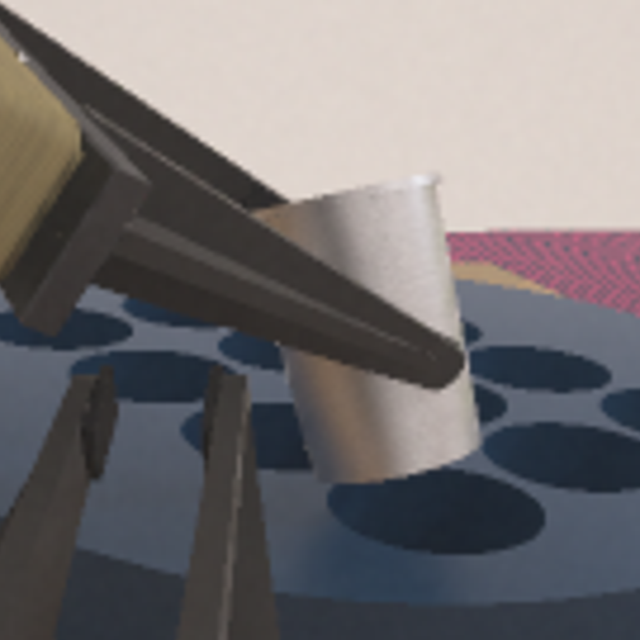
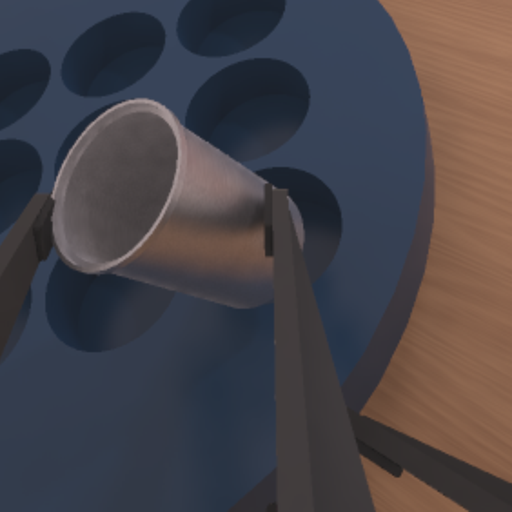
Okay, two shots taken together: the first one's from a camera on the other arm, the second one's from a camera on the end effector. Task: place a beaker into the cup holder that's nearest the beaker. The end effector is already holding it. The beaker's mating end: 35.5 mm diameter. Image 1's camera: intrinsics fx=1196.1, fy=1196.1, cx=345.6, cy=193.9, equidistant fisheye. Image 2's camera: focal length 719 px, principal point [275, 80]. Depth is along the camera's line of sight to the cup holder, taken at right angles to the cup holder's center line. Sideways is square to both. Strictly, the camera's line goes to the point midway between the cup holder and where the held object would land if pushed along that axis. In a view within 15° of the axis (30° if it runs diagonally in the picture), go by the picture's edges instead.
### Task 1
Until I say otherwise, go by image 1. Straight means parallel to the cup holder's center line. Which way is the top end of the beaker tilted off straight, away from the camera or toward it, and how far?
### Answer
Away from the camera, 9.1 degrees
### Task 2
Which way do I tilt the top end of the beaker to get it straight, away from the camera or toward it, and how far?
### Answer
Toward the camera, 9.1 degrees
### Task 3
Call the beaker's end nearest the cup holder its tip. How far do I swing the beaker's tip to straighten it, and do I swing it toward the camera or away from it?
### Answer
9.1°, away from the camera
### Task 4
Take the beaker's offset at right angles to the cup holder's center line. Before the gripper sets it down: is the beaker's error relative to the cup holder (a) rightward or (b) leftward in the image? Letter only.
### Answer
b
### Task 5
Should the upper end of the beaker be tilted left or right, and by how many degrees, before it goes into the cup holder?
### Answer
Right, 17.9 degrees
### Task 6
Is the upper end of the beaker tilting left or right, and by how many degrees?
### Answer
Left, 17.9 degrees
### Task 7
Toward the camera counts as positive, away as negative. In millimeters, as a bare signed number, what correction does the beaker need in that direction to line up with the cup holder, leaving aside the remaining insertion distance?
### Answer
-7.0
